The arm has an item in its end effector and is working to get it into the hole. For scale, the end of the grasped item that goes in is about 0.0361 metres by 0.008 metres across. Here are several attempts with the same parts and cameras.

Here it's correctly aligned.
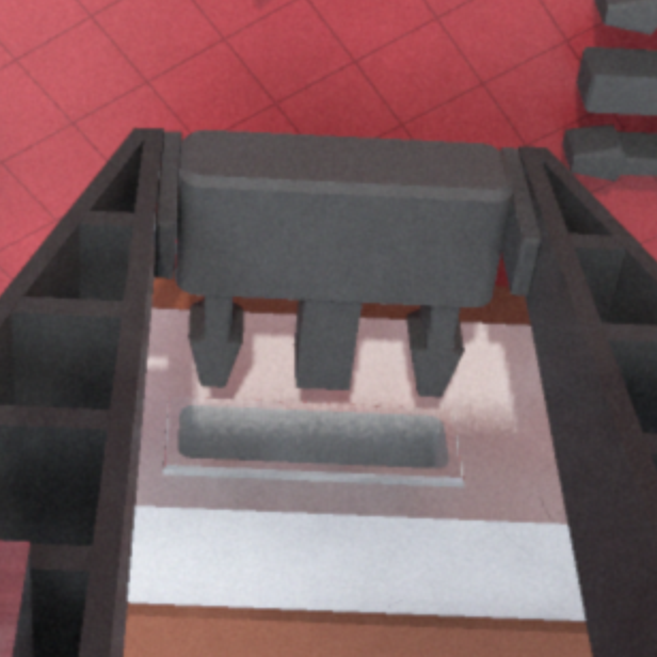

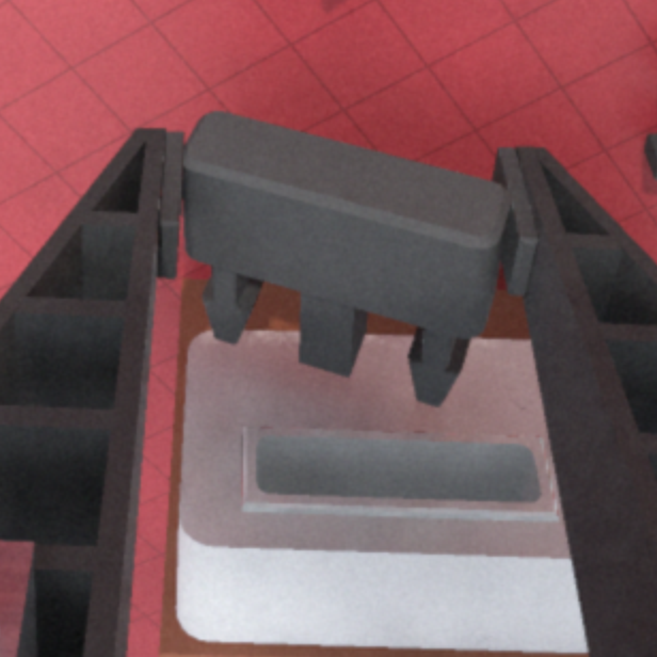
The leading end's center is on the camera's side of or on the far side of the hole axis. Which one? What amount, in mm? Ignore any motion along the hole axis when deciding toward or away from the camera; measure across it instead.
Far side, 12 mm
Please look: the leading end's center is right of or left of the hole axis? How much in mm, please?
Left, 11 mm
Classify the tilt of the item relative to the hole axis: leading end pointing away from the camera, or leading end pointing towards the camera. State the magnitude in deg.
Away, 7.1°
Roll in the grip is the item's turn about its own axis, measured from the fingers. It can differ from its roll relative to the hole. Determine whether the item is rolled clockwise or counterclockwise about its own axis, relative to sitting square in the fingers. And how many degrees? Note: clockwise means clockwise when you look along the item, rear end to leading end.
Clockwise, 19.7°

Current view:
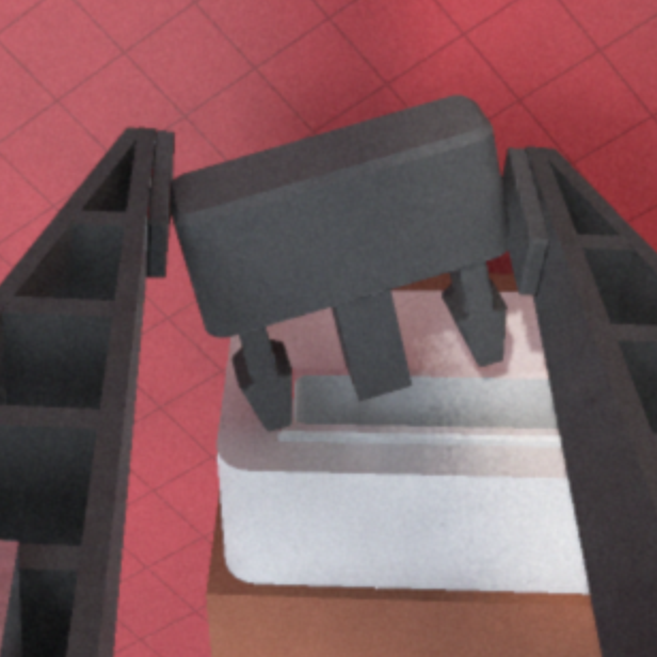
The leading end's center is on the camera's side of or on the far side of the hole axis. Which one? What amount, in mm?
Camera's side, 1 mm
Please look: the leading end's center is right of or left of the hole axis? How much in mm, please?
Left, 7 mm
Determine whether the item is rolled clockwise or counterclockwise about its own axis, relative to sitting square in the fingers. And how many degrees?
Counterclockwise, 10.2°

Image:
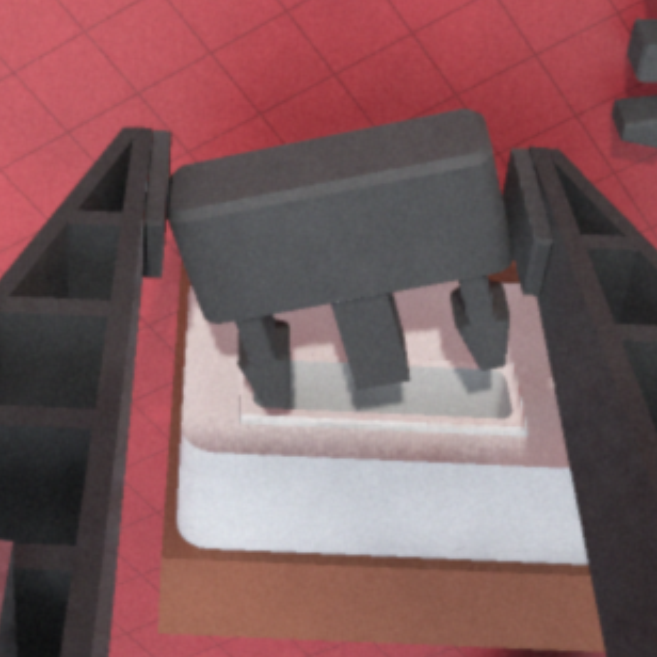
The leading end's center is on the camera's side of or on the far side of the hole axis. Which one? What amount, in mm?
Camera's side, 10 mm
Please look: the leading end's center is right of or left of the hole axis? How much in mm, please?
0 mm
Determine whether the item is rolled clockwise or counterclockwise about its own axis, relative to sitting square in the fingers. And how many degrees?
Clockwise, 0.1°

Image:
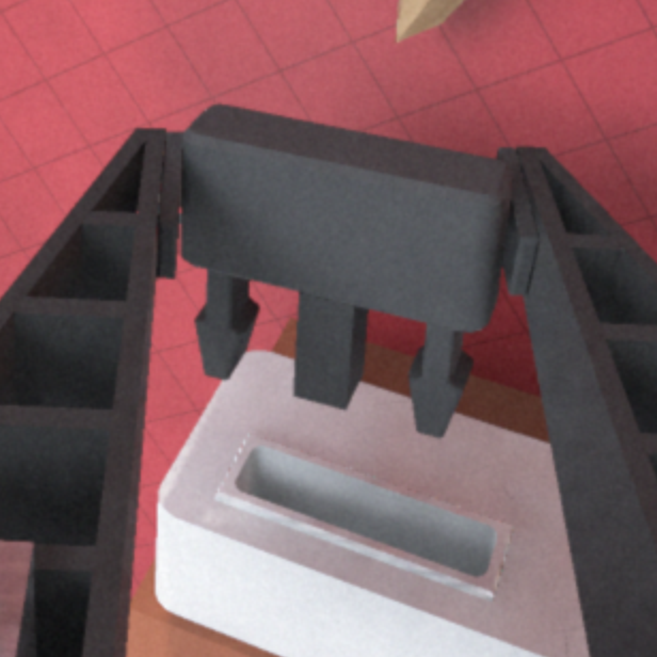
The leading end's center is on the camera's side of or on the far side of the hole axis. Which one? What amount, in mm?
Camera's side, 5 mm
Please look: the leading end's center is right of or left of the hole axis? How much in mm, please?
Left, 7 mm
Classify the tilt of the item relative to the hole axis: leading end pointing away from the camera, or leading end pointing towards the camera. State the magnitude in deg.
Towards, 6.8°
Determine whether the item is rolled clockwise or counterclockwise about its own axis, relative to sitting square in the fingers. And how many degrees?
Clockwise, 20.8°
